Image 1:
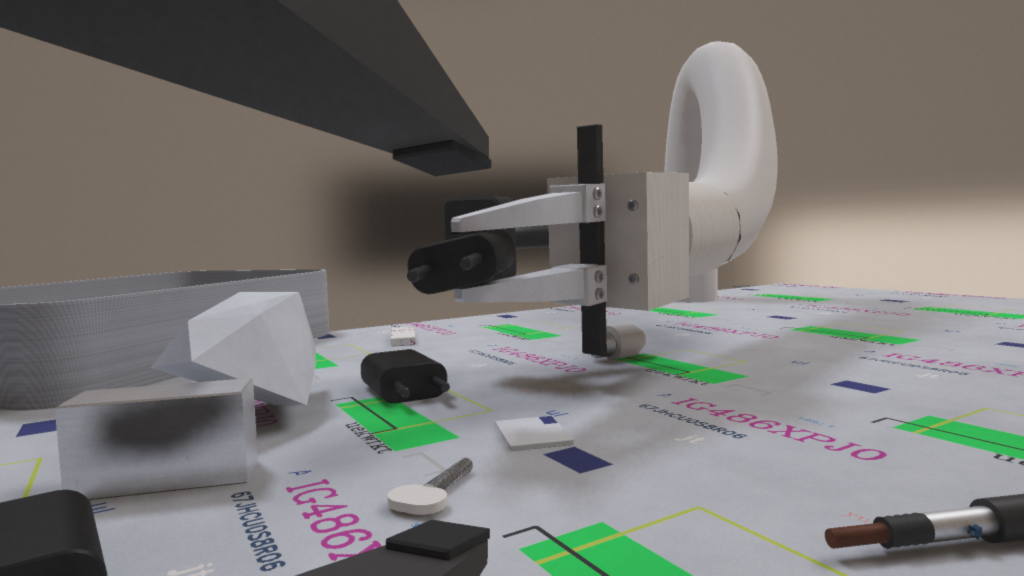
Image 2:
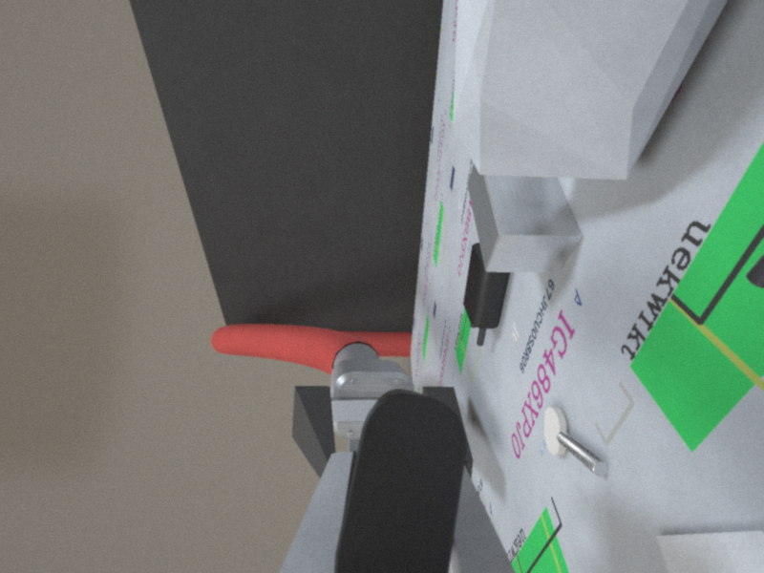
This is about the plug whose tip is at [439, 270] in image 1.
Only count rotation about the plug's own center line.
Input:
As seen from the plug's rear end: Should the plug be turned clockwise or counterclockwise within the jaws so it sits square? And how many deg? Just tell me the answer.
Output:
counterclockwise, 12°
